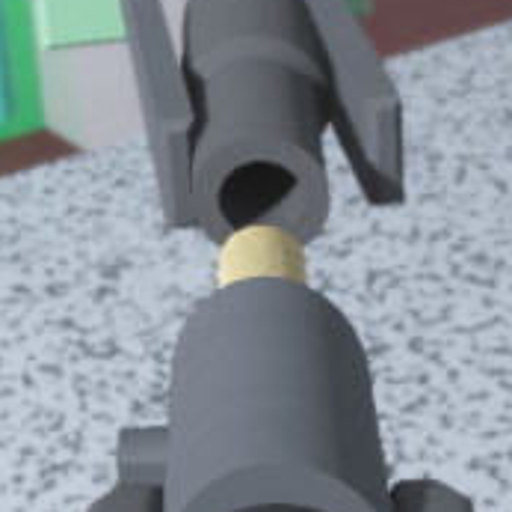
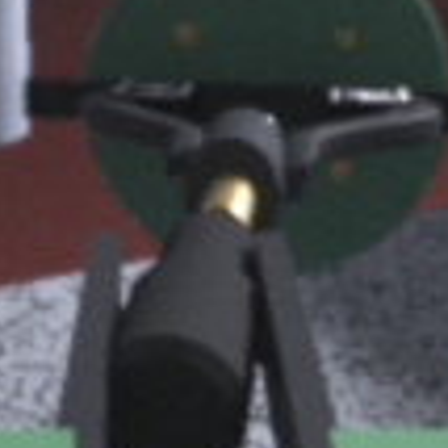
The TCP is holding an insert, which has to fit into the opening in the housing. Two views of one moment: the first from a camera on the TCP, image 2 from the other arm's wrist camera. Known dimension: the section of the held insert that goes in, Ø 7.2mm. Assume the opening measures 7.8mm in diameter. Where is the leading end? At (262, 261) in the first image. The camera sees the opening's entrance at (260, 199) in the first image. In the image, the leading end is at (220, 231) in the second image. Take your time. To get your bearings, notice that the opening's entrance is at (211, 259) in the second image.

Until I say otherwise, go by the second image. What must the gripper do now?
It's lined up and straight, so push it straight in.
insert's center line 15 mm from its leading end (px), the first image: (269, 372)
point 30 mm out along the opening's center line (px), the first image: (275, 412)
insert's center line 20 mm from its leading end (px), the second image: (233, 189)
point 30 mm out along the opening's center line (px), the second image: (231, 191)
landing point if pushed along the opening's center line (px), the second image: (212, 258)
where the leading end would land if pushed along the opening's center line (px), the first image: (258, 198)

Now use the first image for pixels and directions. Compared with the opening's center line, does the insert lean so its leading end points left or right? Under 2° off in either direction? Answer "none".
none
